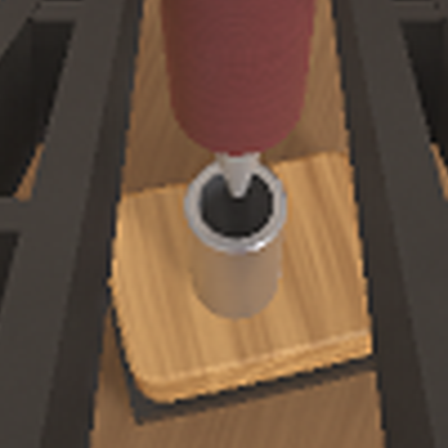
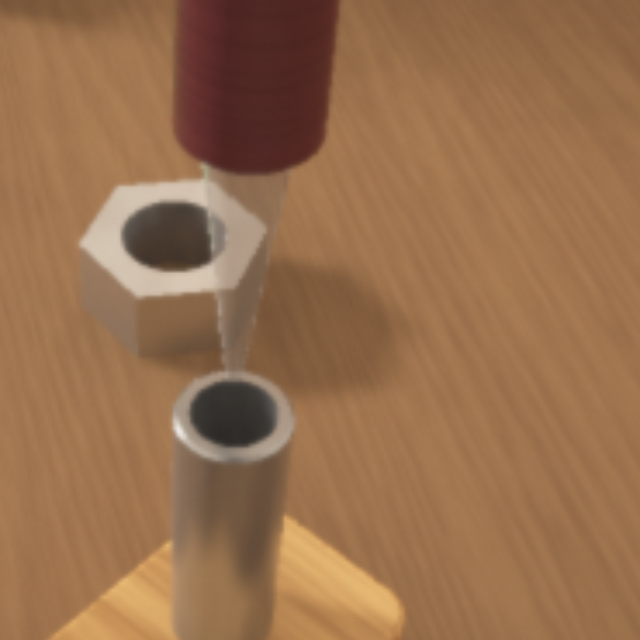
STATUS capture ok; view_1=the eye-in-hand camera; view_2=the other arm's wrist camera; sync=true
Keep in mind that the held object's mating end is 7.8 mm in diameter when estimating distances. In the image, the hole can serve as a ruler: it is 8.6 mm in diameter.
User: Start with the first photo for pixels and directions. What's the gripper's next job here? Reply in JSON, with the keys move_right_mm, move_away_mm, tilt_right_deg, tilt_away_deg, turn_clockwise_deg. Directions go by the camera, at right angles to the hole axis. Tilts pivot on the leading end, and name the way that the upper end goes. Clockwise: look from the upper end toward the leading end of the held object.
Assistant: {"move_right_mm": -0.2, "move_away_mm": 0.2, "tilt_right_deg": 0, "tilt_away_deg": 0, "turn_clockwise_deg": 0}
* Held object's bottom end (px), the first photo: [237, 191]
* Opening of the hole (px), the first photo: [235, 203]
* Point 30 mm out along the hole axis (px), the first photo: [236, 109]
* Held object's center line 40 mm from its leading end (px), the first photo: [237, 47]
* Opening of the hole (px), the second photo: [234, 413]
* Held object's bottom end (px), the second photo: [233, 376]
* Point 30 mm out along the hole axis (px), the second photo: [248, 171]
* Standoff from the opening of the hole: 5.2 mm
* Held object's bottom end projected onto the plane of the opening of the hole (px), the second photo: [231, 412]
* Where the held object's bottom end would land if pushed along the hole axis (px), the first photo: [237, 205]
